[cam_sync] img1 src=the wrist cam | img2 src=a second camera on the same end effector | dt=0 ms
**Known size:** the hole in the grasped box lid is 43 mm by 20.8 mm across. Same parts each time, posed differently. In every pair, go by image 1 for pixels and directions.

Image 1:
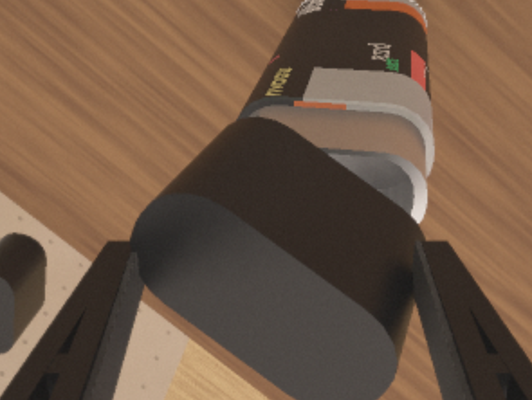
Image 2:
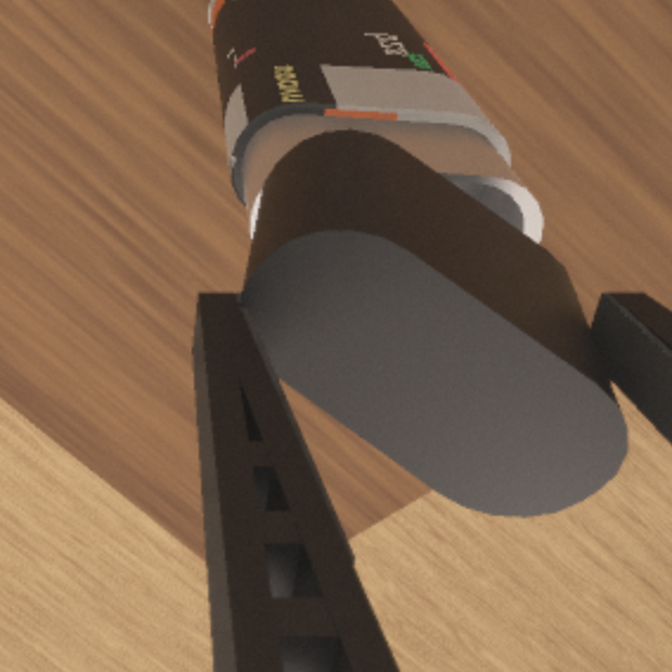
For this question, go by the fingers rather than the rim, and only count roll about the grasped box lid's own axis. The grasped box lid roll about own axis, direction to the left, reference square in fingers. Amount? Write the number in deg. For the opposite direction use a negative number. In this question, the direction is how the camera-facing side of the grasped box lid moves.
-31

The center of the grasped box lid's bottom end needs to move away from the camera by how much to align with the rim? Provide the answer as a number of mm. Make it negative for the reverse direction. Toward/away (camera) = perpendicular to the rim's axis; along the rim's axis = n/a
+2.2

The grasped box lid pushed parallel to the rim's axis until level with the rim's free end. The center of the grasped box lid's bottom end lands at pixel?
(321, 182)

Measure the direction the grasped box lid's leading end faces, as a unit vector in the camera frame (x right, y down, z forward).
[0.33, -0.40, 0.85]

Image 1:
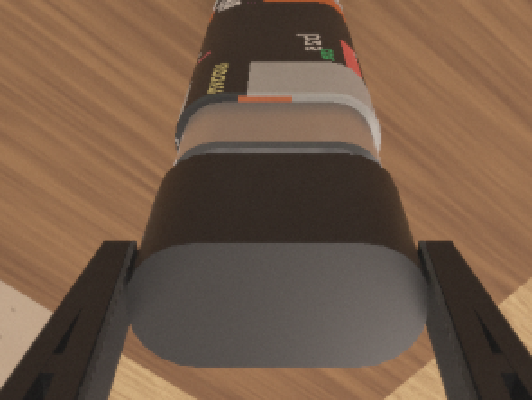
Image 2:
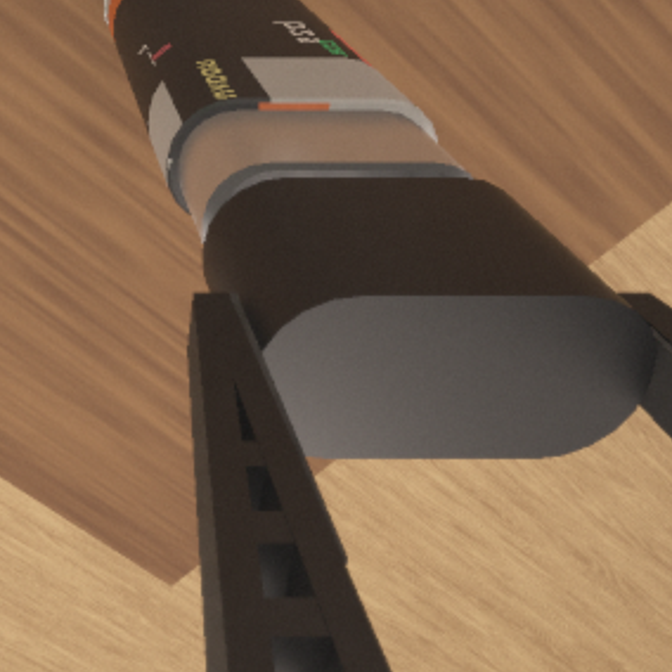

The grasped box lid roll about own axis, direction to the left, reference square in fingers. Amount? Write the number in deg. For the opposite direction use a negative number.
0

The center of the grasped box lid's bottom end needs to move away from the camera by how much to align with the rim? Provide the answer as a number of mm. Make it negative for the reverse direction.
0.0

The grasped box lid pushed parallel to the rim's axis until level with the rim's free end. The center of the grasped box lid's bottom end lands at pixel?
(277, 187)

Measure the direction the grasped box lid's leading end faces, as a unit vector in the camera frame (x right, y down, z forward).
[0.00, -0.42, 0.91]

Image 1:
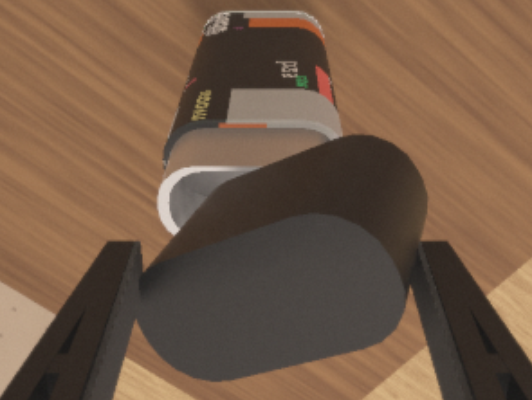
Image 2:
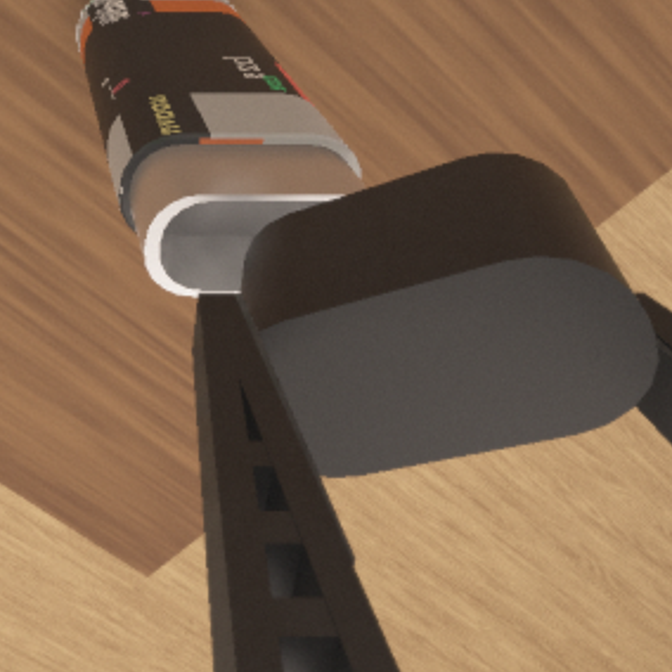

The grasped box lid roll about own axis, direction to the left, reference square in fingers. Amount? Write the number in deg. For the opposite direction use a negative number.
+29

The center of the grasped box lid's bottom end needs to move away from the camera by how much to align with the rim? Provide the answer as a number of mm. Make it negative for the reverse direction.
+12.3

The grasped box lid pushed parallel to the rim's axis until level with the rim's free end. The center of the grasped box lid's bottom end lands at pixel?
(304, 157)

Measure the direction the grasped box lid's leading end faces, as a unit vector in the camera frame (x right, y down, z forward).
[0.30, -0.37, 0.88]

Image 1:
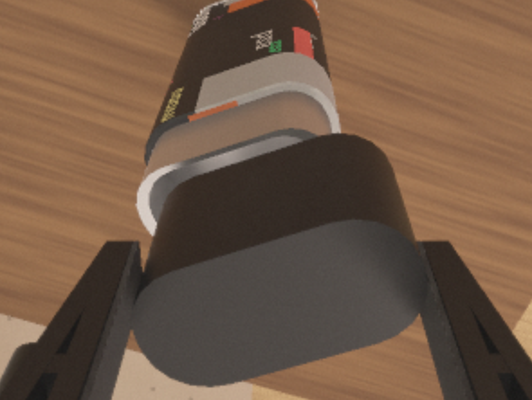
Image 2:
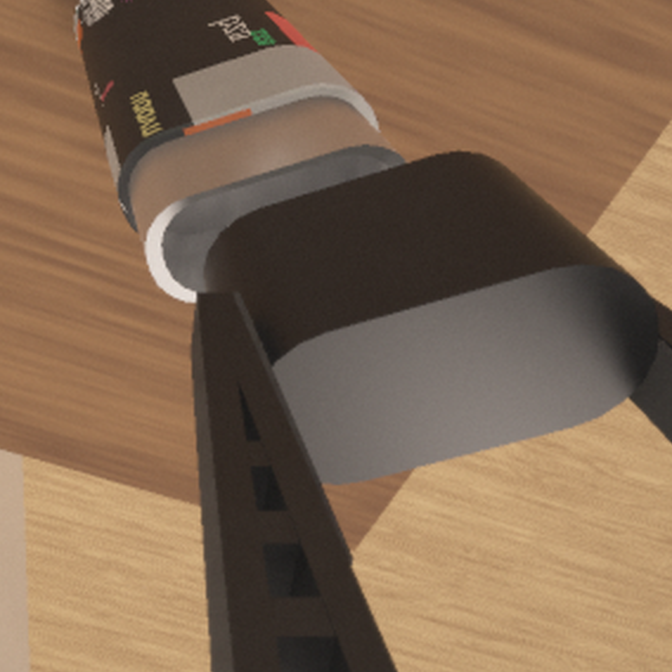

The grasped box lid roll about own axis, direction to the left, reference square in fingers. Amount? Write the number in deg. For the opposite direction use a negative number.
+20

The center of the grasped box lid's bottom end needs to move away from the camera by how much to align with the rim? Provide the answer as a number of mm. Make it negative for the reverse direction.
+2.9

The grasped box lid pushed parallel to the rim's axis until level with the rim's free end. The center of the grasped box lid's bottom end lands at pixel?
(277, 180)

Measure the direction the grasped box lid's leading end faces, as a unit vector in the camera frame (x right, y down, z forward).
[0.00, -0.42, 0.91]
